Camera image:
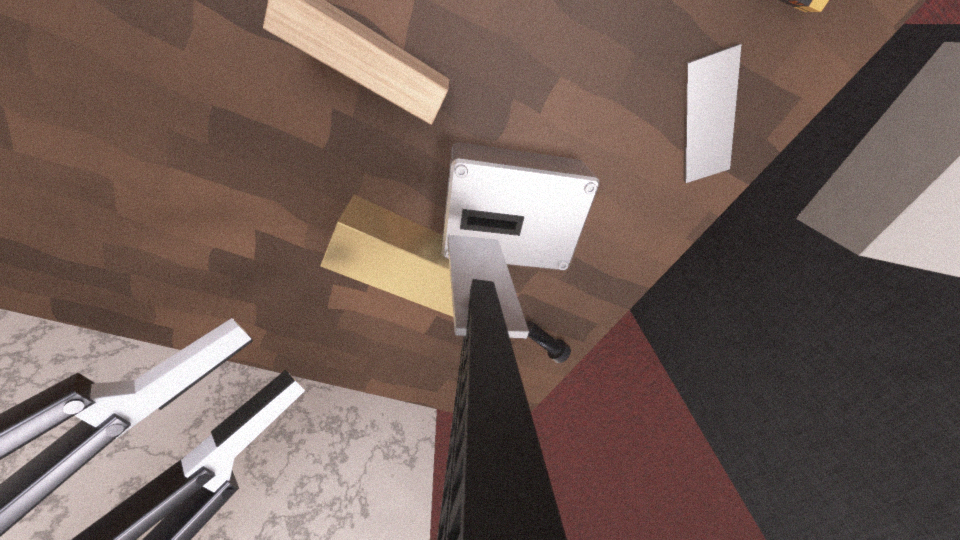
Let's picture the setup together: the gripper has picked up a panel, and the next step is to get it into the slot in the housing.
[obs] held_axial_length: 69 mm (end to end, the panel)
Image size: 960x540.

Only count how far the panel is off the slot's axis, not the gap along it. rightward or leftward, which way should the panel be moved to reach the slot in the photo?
rightward

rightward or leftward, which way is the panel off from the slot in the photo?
leftward

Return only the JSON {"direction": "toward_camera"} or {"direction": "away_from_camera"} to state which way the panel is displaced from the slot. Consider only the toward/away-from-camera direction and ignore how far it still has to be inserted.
{"direction": "toward_camera"}

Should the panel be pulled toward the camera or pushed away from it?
pushed

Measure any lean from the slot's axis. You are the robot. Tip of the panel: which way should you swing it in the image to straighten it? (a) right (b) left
a

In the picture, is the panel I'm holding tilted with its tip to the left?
Yes

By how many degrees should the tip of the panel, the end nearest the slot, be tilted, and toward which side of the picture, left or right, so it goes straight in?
4° to the right
